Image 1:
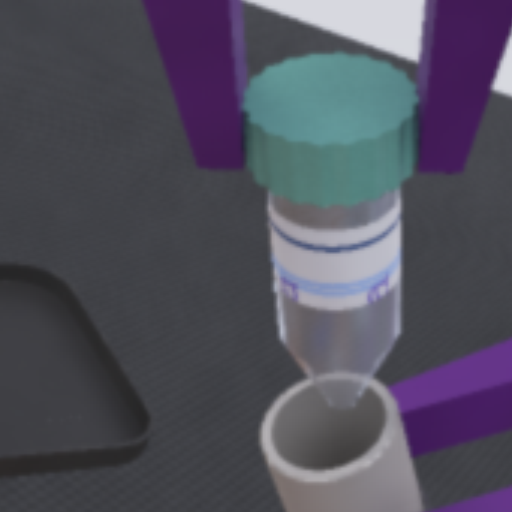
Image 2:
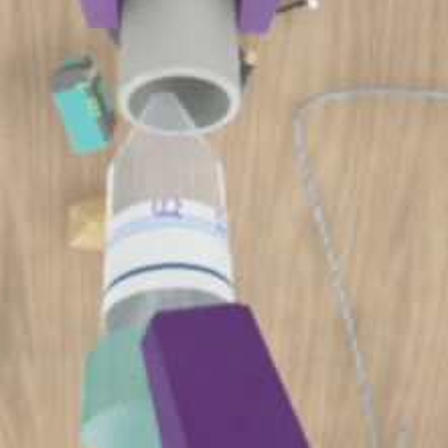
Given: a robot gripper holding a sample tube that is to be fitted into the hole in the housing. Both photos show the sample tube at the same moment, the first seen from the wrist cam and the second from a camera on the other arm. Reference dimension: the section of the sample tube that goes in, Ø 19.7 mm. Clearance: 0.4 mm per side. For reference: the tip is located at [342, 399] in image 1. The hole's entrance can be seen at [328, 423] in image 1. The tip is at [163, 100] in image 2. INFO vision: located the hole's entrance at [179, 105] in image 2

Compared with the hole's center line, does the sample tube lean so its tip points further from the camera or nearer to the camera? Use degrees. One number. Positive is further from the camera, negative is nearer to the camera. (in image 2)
10

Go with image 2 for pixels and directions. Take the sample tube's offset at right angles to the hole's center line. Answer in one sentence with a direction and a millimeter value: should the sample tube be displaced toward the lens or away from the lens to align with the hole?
It should be displaced 3.6 mm away from the lens.

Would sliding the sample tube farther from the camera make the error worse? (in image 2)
No

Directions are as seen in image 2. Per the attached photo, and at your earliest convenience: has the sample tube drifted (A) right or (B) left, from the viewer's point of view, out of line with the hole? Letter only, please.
B

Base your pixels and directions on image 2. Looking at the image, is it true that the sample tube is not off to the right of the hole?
Yes
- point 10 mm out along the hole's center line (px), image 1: [316, 384]
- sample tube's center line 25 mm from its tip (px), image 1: [338, 292]
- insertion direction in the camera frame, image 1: [0.16, 0.75, 0.64]
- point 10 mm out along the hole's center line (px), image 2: [179, 149]
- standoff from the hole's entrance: 1.3 mm
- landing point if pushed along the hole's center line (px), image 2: [163, 95]
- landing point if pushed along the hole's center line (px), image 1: [344, 403]
